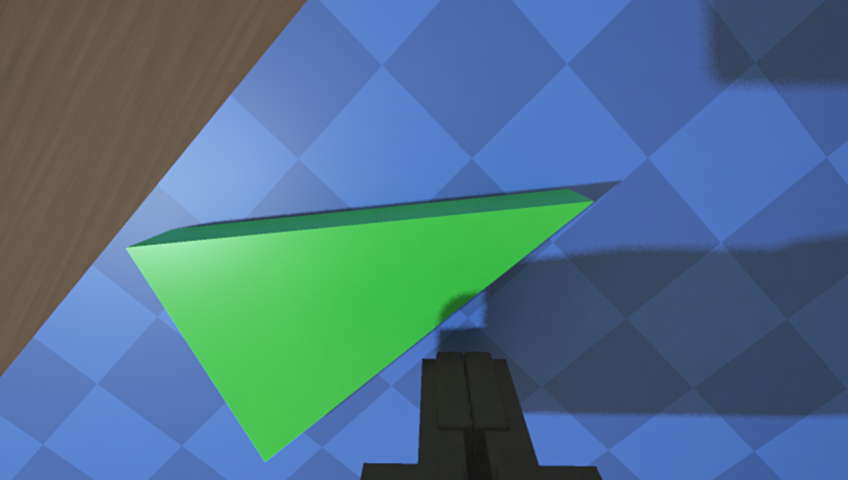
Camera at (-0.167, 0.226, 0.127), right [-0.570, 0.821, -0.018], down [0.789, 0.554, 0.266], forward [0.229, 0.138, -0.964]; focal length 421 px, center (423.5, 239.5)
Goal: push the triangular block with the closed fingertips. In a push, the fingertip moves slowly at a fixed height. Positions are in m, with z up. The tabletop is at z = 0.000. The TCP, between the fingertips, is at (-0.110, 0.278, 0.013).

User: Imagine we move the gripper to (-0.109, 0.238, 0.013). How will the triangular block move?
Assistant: It slides along with almost no turn.

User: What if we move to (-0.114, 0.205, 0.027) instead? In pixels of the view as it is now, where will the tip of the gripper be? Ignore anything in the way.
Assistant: (238, 253)

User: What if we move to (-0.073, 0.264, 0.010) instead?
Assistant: (360, 433)
